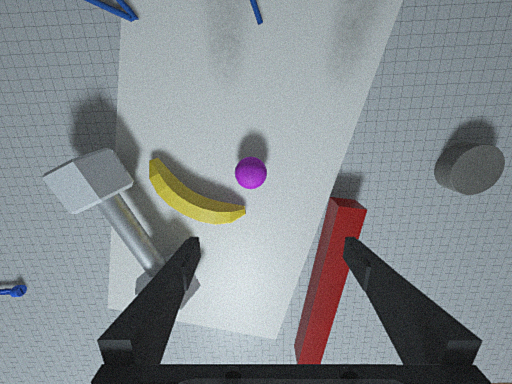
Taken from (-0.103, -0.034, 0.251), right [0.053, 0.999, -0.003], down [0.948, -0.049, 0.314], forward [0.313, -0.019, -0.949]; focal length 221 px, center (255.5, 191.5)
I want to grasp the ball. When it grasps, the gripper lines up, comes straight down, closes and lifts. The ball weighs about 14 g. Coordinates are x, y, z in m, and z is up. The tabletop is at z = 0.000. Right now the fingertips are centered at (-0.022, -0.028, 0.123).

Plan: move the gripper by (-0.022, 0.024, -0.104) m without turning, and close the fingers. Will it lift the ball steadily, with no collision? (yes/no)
no
